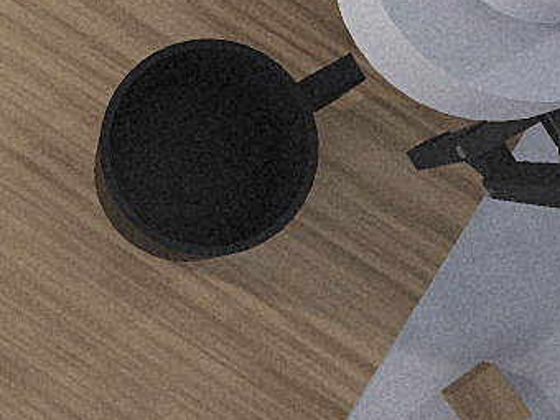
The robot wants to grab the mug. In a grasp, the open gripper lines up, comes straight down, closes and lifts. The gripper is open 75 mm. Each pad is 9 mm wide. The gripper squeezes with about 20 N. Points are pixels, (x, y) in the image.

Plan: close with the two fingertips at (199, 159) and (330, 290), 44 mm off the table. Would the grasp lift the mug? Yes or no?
Yes
